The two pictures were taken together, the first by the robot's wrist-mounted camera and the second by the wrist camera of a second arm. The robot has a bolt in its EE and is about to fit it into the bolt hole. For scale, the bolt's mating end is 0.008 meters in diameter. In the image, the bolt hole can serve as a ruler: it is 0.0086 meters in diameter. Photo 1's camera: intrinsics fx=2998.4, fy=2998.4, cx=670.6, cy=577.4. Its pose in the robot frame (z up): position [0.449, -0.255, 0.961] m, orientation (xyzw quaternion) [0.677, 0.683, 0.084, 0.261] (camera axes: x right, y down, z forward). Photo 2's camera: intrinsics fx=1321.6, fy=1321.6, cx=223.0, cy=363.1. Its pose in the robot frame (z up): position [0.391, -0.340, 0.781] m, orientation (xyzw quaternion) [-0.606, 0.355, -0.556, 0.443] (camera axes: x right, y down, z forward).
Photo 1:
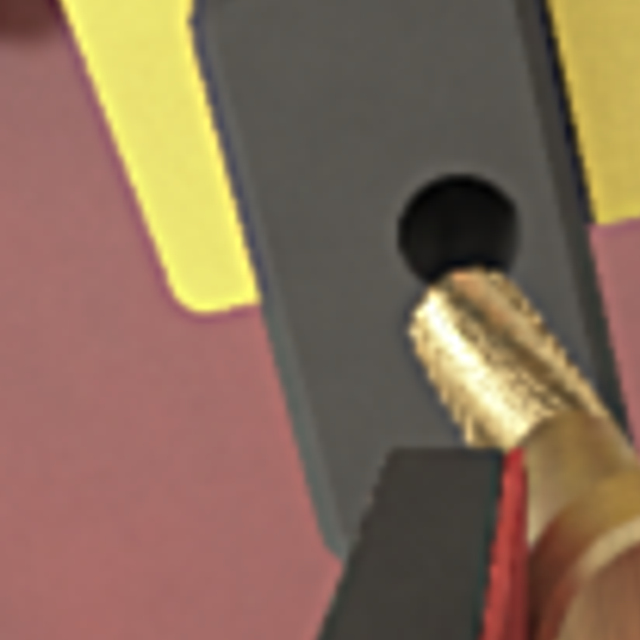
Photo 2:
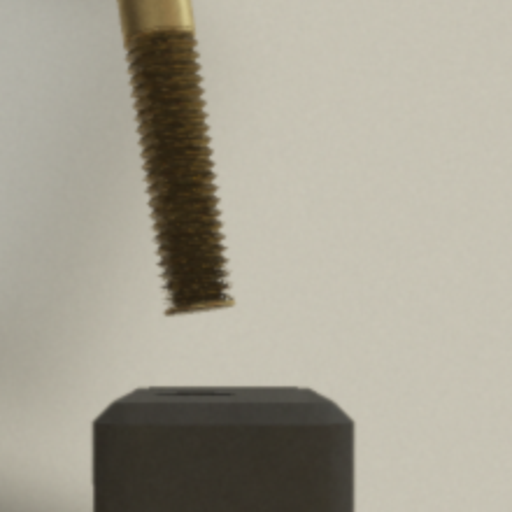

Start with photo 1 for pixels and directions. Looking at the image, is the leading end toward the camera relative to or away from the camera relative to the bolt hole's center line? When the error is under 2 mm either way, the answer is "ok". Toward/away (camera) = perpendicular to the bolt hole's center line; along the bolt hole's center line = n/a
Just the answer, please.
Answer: Away
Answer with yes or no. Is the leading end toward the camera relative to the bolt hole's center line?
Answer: No
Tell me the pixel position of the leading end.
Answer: (470, 325)
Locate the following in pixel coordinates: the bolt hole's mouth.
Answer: (460, 234)
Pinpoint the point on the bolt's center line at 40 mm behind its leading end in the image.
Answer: (614, 544)
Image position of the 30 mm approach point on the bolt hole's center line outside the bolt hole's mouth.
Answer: (483, 380)
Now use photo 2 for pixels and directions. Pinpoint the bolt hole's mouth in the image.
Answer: (194, 394)
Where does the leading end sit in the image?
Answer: (200, 311)
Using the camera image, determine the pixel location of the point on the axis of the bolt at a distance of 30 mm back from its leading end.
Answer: (158, 27)
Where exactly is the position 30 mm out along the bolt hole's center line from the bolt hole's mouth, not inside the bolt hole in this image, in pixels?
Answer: (194, 98)
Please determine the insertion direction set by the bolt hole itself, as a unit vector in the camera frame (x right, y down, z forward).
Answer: [0.00, 1.00, 0.02]
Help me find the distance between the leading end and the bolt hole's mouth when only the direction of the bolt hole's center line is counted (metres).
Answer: 0.009 m
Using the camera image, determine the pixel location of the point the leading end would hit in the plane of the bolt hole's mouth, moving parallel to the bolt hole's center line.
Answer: (200, 392)
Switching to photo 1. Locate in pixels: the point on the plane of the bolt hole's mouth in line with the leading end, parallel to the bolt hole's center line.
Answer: (464, 286)
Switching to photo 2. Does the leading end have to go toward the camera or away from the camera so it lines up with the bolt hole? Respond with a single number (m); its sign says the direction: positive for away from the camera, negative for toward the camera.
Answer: -0.004
